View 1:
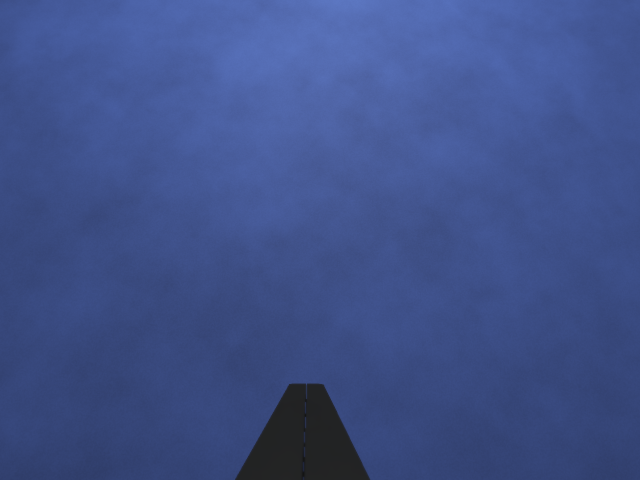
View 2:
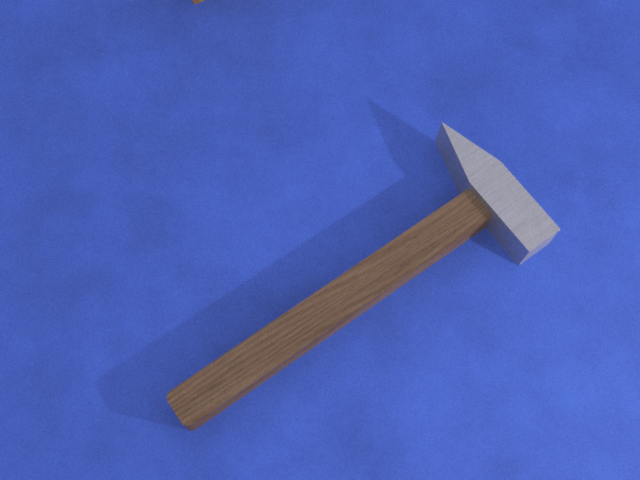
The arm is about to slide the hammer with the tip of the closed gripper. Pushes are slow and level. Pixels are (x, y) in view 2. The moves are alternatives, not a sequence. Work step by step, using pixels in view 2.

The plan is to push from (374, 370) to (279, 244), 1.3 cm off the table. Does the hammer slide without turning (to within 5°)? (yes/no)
Center of mass: (477, 212)
Looking along the push, its line passes 11.7 cm left of the center of mass.
Pushing on the left turns it clockwise.
Answer: no

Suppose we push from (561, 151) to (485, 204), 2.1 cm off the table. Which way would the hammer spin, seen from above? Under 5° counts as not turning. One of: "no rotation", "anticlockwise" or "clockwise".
Center of mass: (477, 212)
The line of the push goes through the center of mass.
That leaves almost no lever to turn it.
Answer: no rotation
